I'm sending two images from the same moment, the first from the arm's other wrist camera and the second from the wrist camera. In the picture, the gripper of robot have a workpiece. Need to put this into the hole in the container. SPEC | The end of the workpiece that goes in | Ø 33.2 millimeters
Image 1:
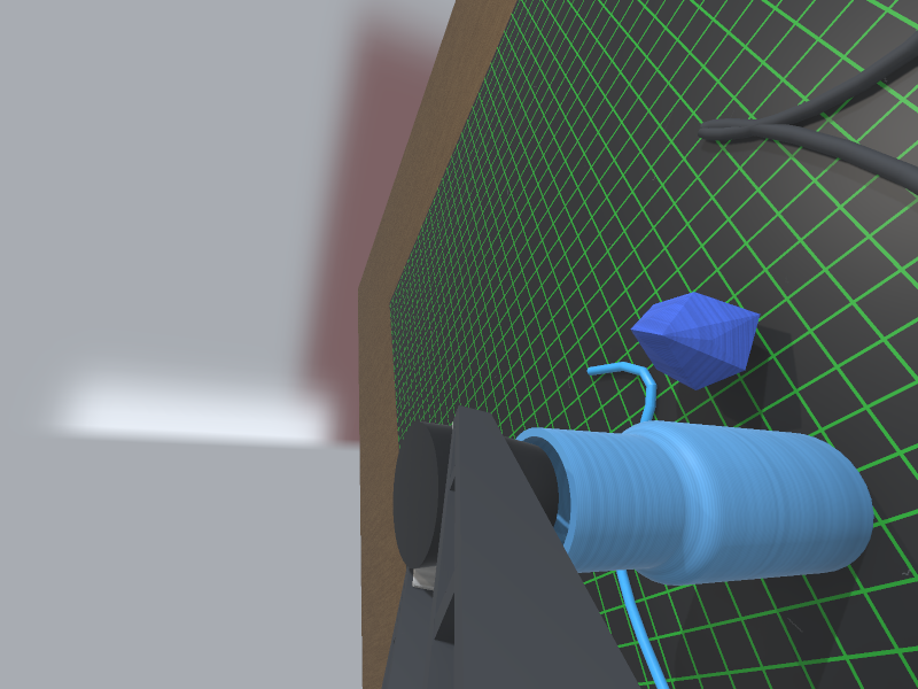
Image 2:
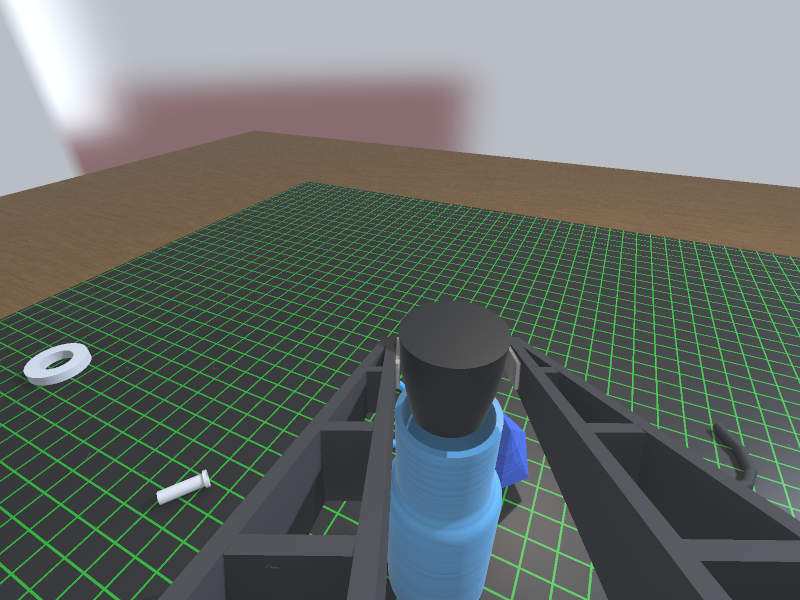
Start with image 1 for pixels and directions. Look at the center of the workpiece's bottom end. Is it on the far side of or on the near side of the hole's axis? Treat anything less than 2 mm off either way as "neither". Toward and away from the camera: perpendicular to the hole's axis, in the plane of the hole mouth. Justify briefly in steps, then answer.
Image 1: leading end at [530, 493], hole at [533, 498]
Image 2: leading end at [448, 407], hole at [448, 411]
Let g be the gap along the axis, d the offset away from image 1's camera, and s the offset downward in image 1
s ≈ -1.3 mm
In image 1 it looks 0.8 mm out along the axis: 0.85 g + 0.53 d = 0.8
In image 2 it looks -0.3 mm across the axis (right is positive): -0.79 d - 0.61 s = -0.3
Solving: g = 0.1 mm, d = 1.4 mm
Answer: neither

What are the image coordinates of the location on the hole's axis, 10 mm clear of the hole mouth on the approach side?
[501, 497]

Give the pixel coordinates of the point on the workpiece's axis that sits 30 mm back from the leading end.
[429, 492]

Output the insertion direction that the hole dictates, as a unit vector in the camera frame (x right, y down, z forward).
[0.92, 0.13, 0.38]

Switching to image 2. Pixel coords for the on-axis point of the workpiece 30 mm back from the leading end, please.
[453, 342]

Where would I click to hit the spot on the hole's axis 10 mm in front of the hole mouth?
[450, 391]

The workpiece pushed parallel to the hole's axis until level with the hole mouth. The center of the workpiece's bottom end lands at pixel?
[448, 407]

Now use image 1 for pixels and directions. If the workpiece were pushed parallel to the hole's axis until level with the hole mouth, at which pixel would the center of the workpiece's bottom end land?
[530, 493]

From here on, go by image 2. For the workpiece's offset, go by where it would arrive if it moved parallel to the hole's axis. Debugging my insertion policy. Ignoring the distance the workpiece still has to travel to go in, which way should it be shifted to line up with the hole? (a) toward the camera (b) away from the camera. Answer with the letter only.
a

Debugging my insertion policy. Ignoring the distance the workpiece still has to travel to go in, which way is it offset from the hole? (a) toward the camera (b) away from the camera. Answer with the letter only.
b
